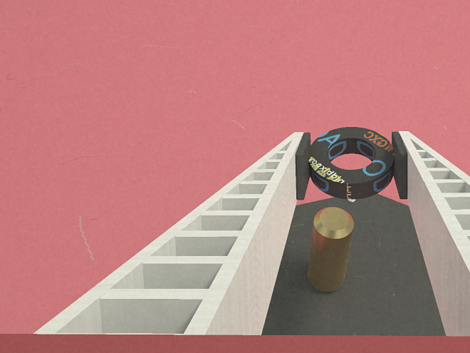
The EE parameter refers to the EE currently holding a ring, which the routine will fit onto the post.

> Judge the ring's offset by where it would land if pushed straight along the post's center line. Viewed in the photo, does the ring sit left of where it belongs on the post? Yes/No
No
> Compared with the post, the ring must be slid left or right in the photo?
Left
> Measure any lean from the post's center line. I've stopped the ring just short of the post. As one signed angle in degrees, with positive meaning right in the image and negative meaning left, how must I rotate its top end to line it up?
7°
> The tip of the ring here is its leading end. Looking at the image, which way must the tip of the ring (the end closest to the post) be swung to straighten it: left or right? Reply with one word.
left
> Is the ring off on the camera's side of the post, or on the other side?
the camera's side
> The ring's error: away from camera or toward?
Toward the camera.
